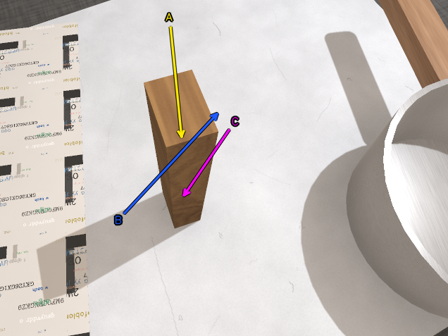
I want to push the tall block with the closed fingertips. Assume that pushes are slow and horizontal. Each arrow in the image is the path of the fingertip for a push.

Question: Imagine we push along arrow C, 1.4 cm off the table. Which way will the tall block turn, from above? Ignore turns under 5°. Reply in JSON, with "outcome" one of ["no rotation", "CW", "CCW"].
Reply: {"outcome": "CCW"}
